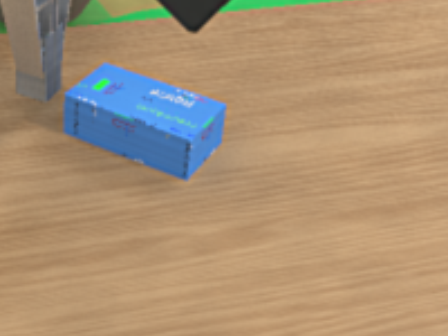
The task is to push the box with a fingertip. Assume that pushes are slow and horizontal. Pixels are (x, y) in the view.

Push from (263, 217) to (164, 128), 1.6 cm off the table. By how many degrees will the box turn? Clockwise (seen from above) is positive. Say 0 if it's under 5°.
0
